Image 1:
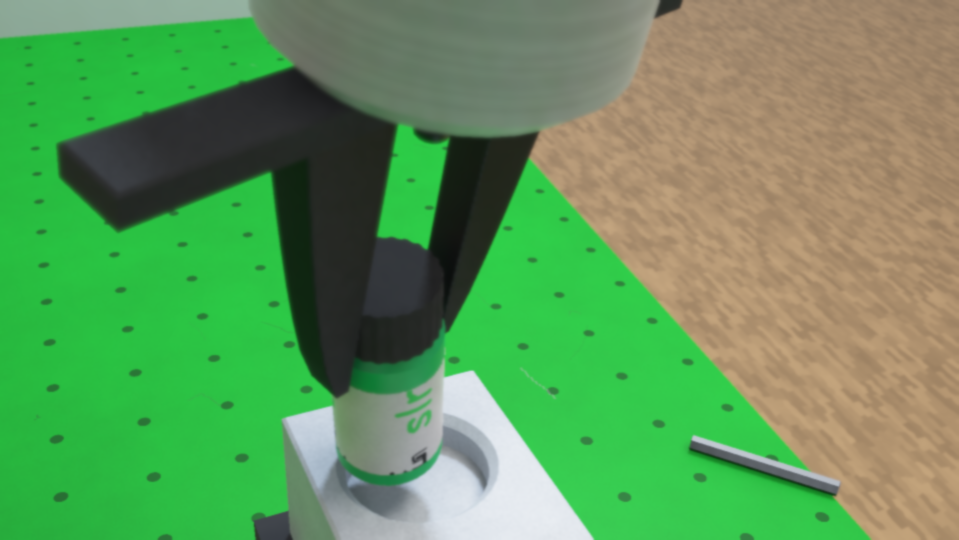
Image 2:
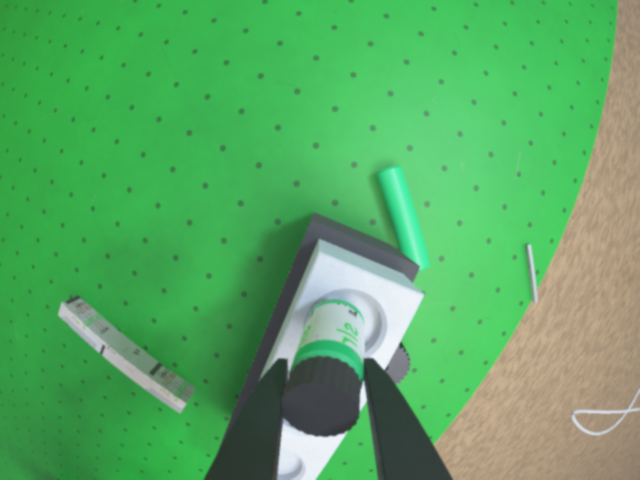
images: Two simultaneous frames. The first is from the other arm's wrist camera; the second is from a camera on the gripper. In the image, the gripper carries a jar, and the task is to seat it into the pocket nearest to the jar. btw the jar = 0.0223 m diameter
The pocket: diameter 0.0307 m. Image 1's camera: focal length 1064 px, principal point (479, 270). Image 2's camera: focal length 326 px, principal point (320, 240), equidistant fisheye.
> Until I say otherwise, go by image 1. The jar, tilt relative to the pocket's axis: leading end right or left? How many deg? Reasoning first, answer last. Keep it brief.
Leading end at (389, 447)
30 mm back along its center line: (386, 351)
If it were straight, that would be at (388, 332)
The difference has a component of 1.5 px left
At about 5.18 px/mm, that's 1.5 / 5.18 = 0.3 mm
Its tail end leans asin(0.3 / 30) = 1° that way, so its leading end points right
Answer: right, 1°
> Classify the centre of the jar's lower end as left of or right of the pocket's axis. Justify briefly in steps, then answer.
Leading end at (389, 447), pocket at (417, 462)
Gap along the axis ≈ 4.0 mm
Pushed straight in, it lands at (389, 461)
Its miss has a component of 28.8 px left
Scale that way ≈ 4.7 px/mm
Offset = 28.8 / 4.7 = 6.1 mm
Answer: left
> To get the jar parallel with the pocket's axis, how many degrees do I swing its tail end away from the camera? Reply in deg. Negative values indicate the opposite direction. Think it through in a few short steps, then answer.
If it were straight, the jar would be seen about 48° from end-on
It's seen about 37° from end-on
Its tail end leans 48 - 37 = 11° closer to the camera, so its leading end points farther from the camera
Answer: +11
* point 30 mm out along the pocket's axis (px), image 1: (419, 350)
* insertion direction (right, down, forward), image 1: [-0.04, 0.84, 0.54]
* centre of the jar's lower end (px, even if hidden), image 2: (336, 322)
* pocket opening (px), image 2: (345, 328)
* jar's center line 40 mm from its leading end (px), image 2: (324, 388)
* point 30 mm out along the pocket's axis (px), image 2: (352, 365)
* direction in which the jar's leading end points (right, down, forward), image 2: [0.13, -0.26, 0.96]
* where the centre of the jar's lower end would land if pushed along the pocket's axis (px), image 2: (336, 318)
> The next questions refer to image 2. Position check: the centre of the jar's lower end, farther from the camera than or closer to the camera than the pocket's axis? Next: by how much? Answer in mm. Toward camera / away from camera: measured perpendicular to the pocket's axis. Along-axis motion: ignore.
closer, 5.2 mm
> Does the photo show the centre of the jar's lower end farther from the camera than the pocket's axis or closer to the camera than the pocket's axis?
closer
